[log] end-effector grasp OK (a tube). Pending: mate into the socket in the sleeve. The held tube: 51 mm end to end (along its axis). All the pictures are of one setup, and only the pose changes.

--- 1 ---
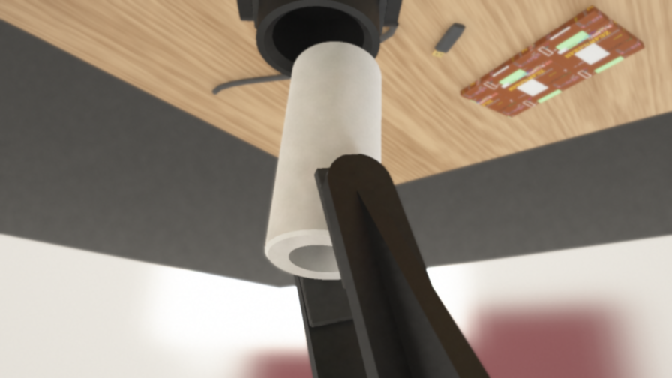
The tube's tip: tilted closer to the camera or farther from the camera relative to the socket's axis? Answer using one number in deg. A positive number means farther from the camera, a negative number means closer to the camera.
11
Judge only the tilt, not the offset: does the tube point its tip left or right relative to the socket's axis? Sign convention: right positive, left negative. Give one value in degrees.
3
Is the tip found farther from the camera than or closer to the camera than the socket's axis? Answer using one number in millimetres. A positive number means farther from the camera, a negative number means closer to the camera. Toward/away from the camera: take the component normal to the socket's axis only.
5.2
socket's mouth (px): (318, 46)

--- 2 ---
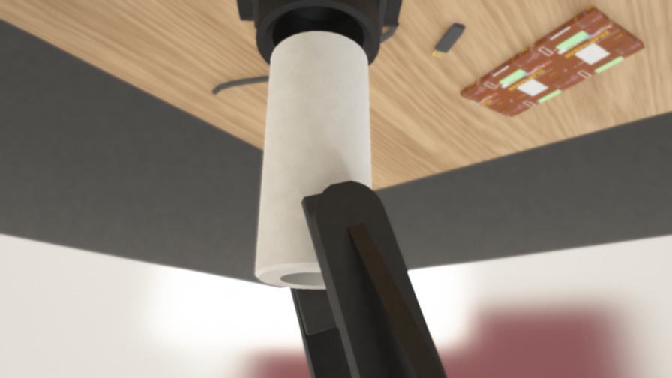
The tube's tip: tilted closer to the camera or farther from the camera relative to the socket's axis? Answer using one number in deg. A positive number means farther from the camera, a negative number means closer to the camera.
1
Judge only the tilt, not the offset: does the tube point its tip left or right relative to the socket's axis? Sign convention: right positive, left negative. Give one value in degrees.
0
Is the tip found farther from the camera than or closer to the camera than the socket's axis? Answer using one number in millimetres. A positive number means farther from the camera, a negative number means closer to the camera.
-3.9
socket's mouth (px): (318, 46)

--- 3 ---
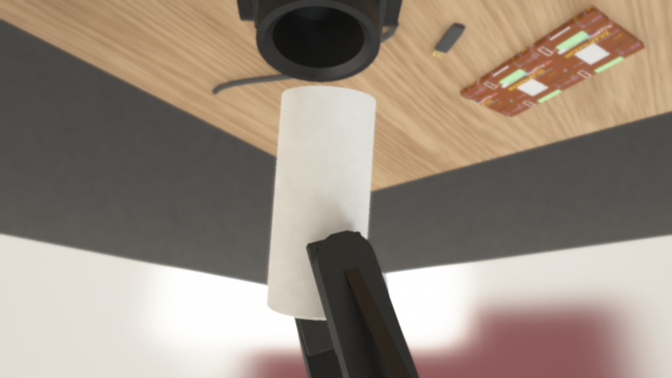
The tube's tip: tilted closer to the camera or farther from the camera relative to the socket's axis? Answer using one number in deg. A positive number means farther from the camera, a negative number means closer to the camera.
-18
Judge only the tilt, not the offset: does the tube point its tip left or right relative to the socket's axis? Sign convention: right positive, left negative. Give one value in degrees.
3
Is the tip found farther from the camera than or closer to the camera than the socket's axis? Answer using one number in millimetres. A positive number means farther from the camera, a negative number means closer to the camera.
1.8
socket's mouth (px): (318, 46)

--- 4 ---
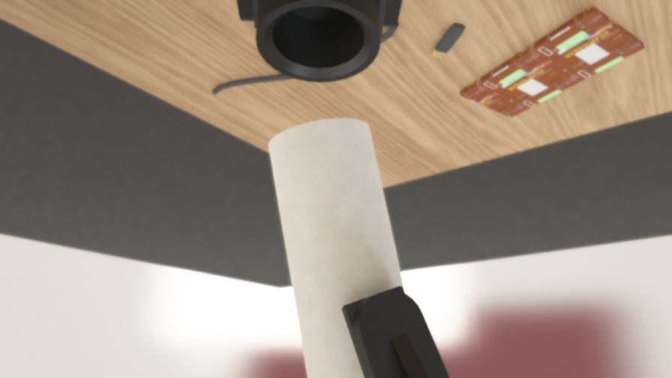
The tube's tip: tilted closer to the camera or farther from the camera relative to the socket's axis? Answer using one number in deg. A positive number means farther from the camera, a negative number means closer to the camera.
-10
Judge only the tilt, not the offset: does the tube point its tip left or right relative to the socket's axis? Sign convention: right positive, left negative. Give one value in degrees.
-12
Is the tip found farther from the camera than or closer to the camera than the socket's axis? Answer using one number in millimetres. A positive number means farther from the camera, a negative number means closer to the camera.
-2.3
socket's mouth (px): (318, 46)

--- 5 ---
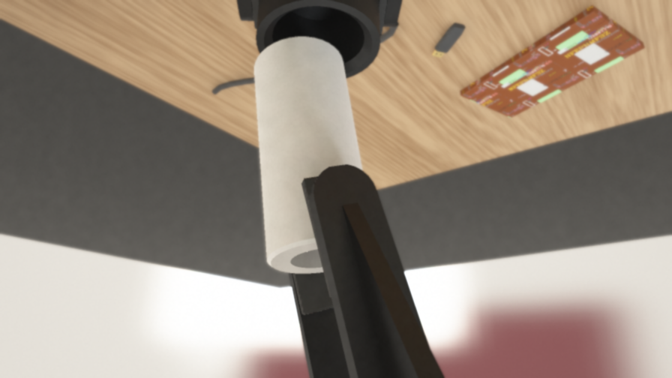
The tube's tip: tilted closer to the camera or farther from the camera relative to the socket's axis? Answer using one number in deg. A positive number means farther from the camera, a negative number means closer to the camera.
5
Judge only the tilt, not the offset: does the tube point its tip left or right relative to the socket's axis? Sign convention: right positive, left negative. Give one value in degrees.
-8
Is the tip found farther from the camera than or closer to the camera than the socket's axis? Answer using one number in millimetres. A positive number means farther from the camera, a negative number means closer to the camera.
4.7
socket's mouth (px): (318, 46)

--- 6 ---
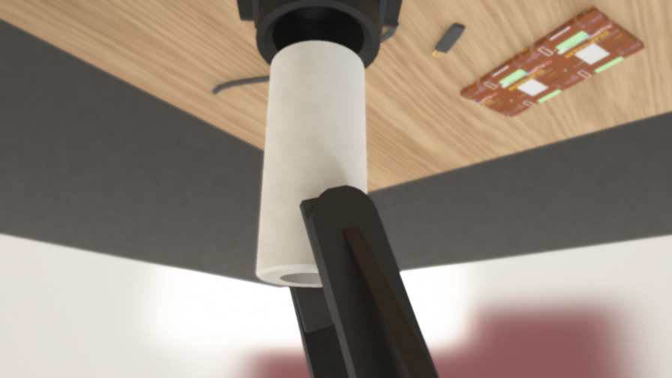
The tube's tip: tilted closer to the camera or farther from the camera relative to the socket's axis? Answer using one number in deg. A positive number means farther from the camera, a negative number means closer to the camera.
0
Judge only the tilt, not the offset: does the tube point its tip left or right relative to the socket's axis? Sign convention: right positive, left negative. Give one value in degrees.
0
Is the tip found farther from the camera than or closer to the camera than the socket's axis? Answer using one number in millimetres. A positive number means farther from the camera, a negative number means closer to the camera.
0.0
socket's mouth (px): (318, 46)
